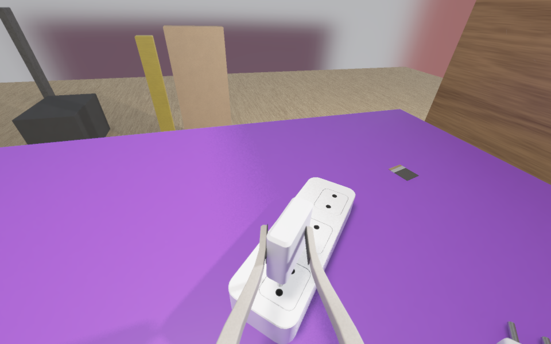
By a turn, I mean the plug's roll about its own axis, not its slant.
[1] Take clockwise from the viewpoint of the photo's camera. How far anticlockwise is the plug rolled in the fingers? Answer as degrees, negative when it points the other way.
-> -27

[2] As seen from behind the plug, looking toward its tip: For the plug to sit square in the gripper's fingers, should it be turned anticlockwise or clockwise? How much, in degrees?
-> 27 deg anticlockwise
